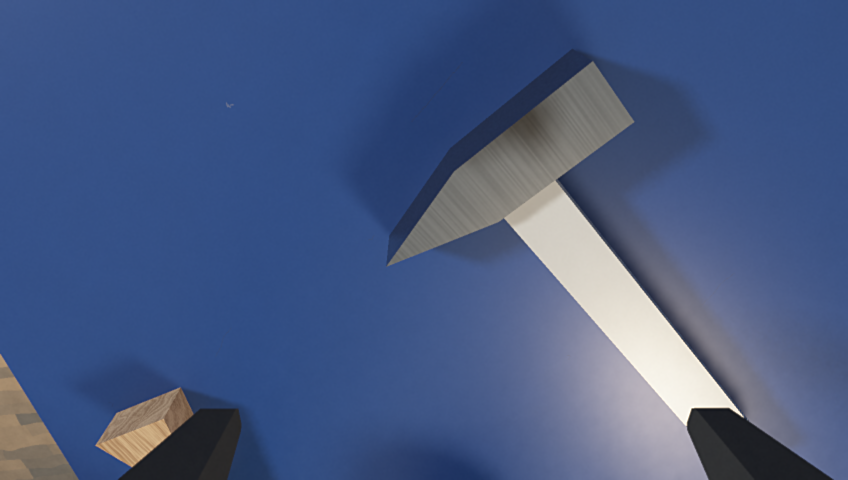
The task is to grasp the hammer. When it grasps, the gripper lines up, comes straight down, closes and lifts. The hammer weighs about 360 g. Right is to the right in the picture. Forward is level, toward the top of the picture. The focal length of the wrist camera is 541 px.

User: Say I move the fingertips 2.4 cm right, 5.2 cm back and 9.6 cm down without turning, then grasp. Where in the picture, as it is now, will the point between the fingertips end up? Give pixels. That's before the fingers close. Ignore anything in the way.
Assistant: [501, 329]

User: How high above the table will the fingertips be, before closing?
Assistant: 1.3 cm

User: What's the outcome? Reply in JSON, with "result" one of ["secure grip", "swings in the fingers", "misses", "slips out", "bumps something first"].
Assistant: {"result": "bumps something first"}

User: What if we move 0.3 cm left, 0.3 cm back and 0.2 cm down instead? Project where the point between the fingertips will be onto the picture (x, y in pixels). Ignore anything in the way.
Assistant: [452, 420]

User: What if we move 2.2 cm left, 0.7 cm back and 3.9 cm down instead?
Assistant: [371, 324]

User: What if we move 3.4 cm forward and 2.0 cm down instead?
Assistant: [464, 220]

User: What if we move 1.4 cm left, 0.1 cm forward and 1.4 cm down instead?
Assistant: [396, 365]

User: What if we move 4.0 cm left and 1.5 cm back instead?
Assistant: [274, 468]
